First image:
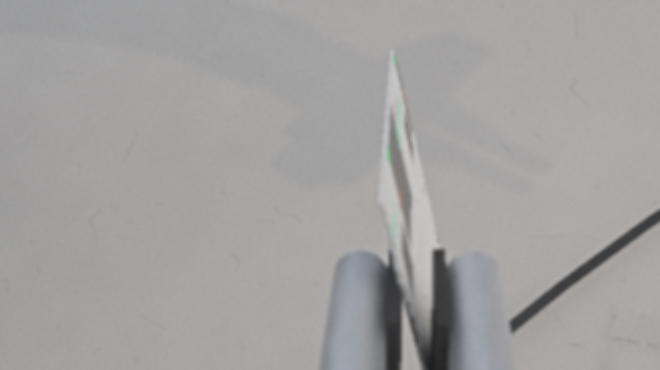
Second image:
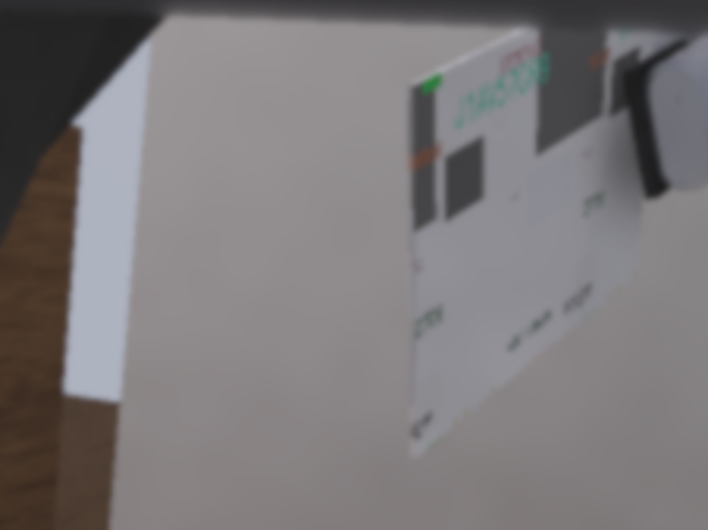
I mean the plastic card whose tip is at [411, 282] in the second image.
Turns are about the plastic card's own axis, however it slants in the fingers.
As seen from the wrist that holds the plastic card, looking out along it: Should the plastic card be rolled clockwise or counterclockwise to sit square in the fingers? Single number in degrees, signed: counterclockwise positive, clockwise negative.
-13

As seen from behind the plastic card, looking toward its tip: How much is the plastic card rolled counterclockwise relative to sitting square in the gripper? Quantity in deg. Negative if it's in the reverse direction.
13

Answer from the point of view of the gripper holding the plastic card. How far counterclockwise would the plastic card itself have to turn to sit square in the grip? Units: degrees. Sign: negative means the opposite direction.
-13

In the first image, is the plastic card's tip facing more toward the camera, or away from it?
away

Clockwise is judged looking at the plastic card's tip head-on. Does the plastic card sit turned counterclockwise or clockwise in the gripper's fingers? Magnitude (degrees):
13° clockwise

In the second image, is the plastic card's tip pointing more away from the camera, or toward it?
toward
